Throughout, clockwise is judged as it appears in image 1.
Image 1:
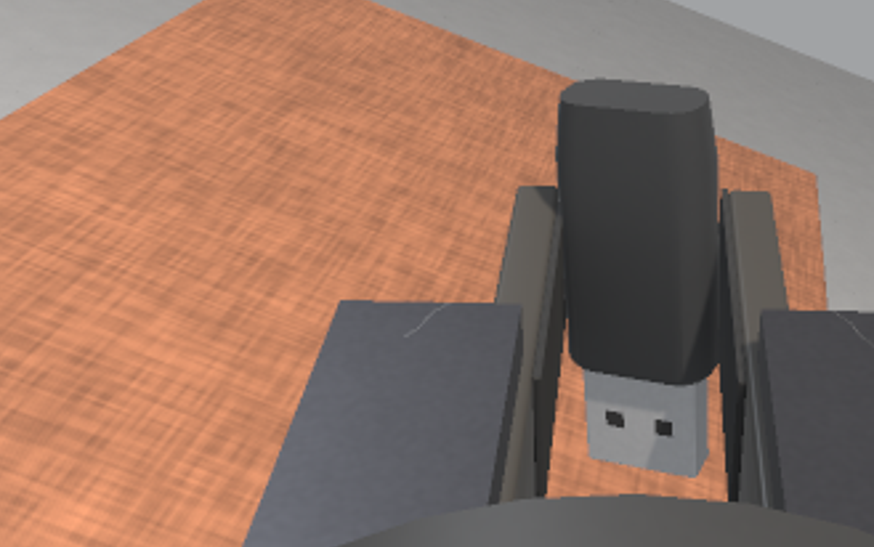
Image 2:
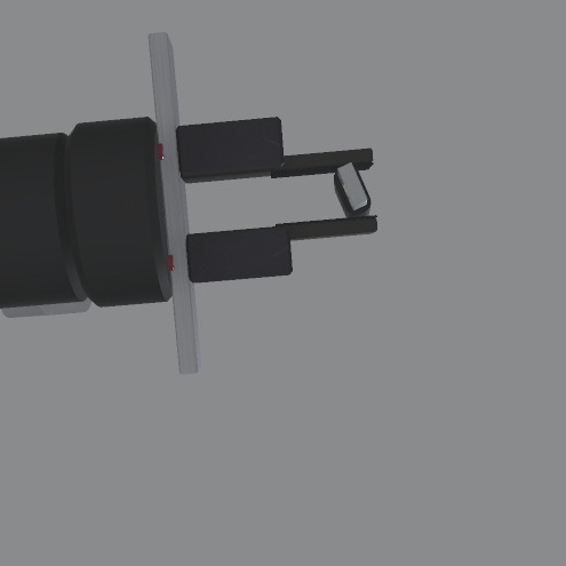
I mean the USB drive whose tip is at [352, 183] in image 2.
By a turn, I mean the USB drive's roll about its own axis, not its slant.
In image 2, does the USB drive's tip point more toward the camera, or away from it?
Toward
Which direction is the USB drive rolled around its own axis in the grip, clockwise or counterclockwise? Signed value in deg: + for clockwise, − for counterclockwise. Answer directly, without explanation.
+20
